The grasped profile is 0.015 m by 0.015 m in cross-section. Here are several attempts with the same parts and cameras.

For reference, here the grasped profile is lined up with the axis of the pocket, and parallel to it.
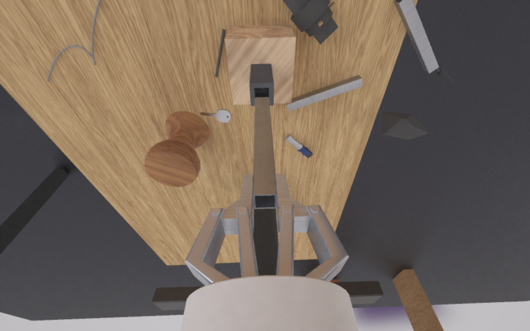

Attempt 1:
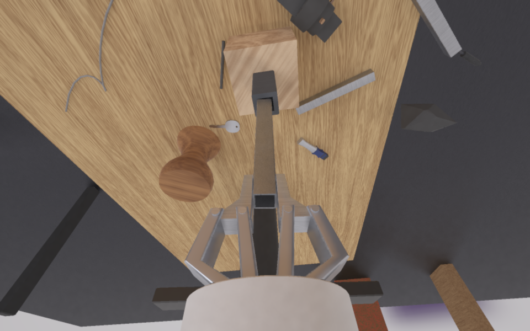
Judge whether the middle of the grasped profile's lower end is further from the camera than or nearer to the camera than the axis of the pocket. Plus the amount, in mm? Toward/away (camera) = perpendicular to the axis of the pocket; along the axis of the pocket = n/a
Nearer, 0.8 mm
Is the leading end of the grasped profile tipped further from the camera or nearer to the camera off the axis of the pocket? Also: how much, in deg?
Further, 1°
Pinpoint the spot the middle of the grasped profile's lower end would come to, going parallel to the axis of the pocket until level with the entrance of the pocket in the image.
(264, 104)
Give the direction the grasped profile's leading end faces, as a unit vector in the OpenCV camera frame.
[0.00, -0.68, 0.73]

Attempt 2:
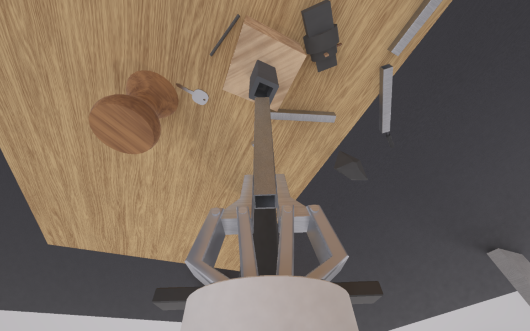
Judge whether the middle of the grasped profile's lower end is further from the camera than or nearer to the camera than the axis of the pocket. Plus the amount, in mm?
Further, 3.4 mm
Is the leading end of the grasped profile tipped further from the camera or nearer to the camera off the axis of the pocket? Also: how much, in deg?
Nearer, 2°
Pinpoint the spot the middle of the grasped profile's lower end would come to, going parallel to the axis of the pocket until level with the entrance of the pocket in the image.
(261, 94)
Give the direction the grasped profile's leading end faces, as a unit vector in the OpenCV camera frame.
[-0.02, -0.69, 0.72]

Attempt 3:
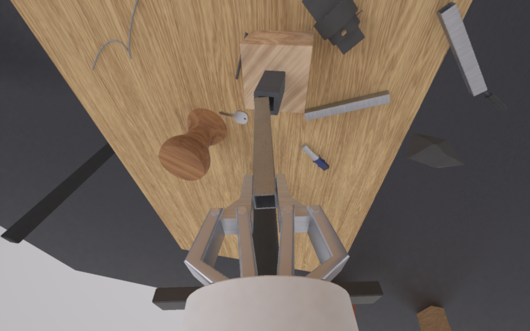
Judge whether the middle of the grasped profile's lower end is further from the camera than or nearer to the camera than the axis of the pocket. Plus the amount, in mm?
Nearer, 2.8 mm
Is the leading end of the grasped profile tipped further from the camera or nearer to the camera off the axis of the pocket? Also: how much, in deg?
Further, 4°
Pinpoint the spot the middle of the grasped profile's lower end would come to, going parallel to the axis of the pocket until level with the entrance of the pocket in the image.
(263, 100)
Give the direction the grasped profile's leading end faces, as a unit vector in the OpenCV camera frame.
[-0.02, -0.69, 0.72]

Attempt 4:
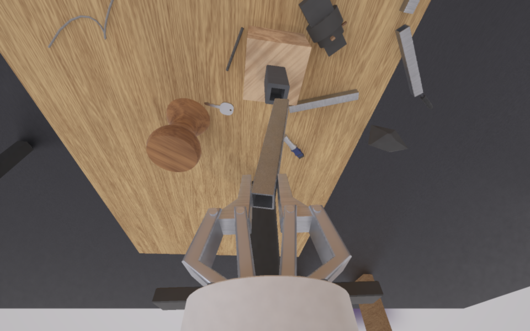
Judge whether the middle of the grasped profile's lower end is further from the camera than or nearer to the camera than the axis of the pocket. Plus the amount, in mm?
Nearer, 9.1 mm
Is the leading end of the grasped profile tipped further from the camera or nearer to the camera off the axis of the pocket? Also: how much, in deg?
Further, 3°
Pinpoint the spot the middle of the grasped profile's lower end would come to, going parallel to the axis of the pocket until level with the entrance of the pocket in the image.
(278, 87)
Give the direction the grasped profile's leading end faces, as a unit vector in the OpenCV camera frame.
[0.15, -0.68, 0.72]

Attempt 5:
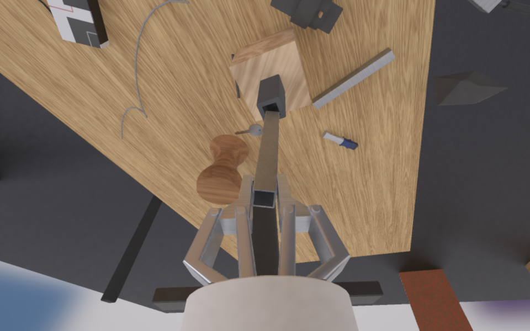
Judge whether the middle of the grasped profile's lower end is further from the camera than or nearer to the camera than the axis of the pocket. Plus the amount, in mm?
Further, 2.4 mm
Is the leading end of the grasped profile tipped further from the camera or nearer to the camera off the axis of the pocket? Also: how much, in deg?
Further, 10°
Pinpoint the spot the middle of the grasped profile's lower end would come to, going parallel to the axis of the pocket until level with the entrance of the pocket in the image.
(272, 112)
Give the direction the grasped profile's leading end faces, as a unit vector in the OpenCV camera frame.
[0.07, -0.58, 0.81]

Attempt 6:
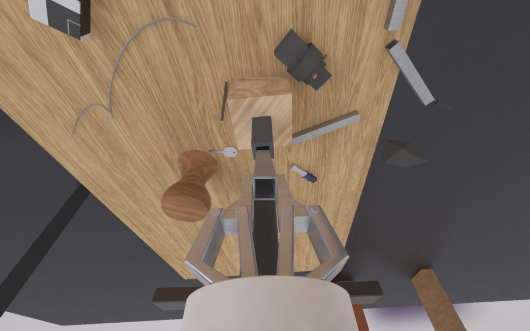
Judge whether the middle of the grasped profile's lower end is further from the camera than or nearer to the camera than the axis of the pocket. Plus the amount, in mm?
Nearer, 2.1 mm
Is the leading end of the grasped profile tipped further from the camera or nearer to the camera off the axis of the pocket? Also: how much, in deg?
Further, 32°
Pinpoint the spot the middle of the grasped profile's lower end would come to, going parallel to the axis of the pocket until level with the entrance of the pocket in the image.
(262, 150)
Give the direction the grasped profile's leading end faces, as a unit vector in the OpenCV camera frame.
[-0.02, -0.20, 0.98]

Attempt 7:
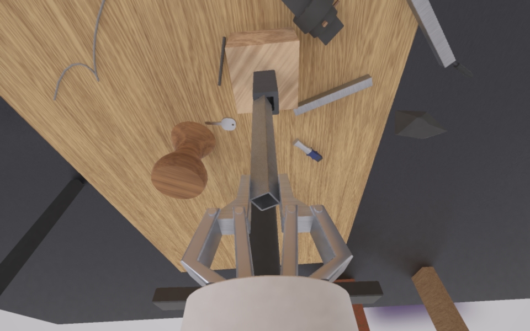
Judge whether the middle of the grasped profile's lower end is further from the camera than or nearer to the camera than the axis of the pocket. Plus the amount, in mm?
Nearer, 2.1 mm
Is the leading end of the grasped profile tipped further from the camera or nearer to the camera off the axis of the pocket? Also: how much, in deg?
0°
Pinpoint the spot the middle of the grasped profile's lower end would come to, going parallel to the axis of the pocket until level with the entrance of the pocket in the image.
(262, 102)
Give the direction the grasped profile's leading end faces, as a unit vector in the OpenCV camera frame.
[-0.02, -0.69, 0.72]
